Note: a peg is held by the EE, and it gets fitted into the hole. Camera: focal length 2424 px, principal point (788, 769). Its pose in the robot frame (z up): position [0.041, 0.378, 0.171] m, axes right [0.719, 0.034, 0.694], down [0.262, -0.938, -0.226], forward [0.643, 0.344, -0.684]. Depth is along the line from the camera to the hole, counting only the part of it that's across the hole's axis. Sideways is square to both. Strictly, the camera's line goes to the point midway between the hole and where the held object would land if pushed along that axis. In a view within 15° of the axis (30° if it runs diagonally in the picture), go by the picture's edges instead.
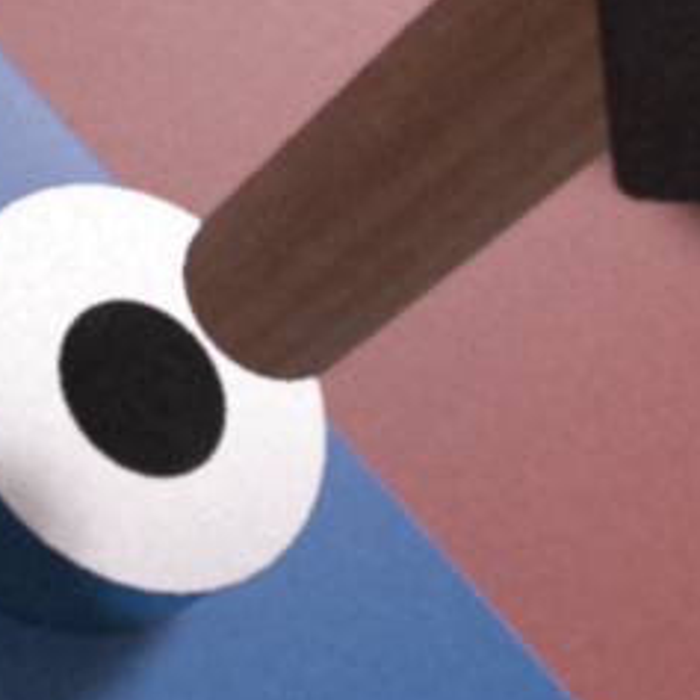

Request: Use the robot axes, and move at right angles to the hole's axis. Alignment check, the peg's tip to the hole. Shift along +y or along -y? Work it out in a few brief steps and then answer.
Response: Move down in the image ≈ 0.5 mm, along [0.76, -0.65, 0.00]
Move farther from the camera ≈ -1.4 mm, along [0.65, 0.76, 0.00]
y: 0.5 × -0.65 + -1.4 × 0.76 = -1.4 mm
=> -y

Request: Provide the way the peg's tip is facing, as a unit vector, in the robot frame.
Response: [0.10, 0.00, -0.99]

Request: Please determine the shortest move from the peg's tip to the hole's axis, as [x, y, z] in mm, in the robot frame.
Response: [-0.6, -1.4, 0.0]

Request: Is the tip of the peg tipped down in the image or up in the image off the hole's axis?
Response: down

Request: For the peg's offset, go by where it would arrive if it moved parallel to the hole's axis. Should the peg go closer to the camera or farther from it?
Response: Closer

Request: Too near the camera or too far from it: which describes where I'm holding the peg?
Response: Too far from it.

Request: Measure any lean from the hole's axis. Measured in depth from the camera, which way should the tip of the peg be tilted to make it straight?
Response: Toward the camera

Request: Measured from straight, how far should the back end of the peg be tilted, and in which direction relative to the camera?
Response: 4°, away from the camera

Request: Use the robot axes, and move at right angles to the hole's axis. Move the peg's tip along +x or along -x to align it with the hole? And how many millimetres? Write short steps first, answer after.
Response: Move down in the image ≈ 0.5 mm, along [0.76, -0.65, 0.00]
Move farther from the camera ≈ -1.4 mm, along [0.65, 0.76, 0.00]
x: 0.5 × 0.76 + -1.4 × 0.65 = -0.5 mm
=> 0.5 mm -x
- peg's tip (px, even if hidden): (257, 304)
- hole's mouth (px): (144, 388)
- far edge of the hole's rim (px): (207, 347)
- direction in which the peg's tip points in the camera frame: [-0.62, 0.25, 0.75]
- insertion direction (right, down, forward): [-0.69, 0.23, 0.68]
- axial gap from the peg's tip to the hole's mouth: 11.4 mm
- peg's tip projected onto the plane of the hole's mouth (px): (155, 371)
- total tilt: 6 degrees
